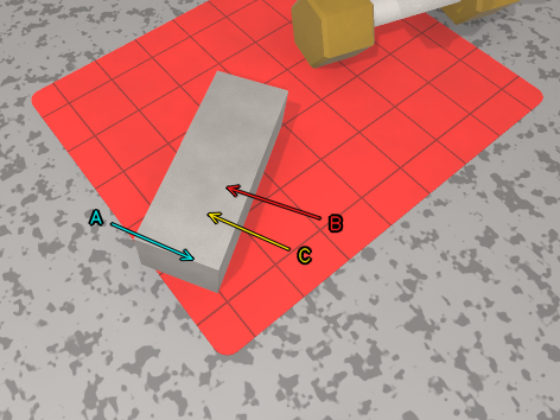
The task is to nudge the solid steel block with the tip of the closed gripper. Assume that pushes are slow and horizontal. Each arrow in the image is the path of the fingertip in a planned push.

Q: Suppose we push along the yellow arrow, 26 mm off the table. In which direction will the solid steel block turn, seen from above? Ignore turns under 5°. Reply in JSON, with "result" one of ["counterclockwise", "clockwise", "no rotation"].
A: {"result": "clockwise"}

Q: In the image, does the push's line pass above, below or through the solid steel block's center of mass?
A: Below it

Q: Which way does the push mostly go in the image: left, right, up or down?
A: left

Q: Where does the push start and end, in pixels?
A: From [288, 249] to [209, 214]
